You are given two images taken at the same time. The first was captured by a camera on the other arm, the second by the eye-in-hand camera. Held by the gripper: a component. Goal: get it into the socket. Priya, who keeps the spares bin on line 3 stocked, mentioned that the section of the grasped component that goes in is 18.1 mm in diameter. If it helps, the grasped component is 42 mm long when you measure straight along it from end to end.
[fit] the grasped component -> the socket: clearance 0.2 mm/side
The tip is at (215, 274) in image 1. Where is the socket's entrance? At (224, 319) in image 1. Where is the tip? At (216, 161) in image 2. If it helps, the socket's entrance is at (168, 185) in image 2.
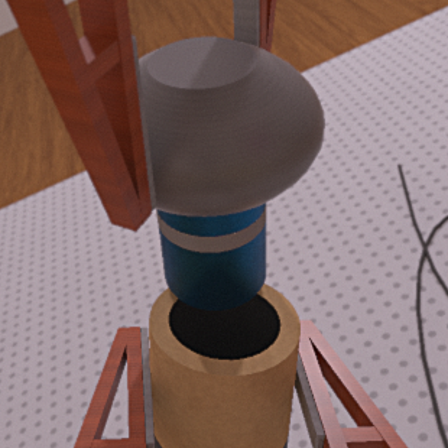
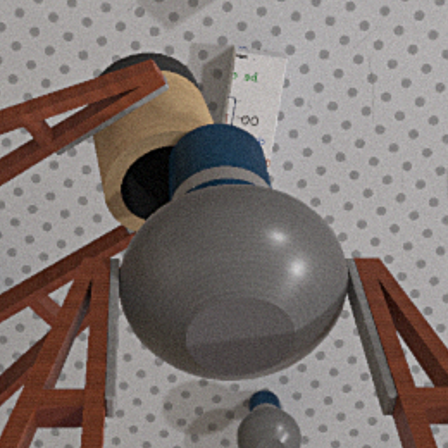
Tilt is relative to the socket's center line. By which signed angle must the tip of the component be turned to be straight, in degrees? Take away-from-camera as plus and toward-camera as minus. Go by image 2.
-3.4°
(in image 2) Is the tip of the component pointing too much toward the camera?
No
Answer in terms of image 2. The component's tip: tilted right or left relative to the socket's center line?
Right
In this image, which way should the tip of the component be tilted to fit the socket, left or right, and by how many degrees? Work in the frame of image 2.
Left, 8.4 degrees
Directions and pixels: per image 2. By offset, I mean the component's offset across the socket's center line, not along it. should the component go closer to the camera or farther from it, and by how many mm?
farther from the camera, 2.9 mm
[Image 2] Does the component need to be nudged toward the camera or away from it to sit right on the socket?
Away from it
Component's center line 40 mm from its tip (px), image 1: (202, 76)
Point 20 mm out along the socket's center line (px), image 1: (229, 217)
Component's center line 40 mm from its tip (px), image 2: (238, 325)
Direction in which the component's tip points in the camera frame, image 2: [-0.03, -0.49, 0.87]
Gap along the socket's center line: 1.5 mm
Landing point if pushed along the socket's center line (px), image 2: (214, 156)
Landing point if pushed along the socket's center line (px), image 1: (215, 280)
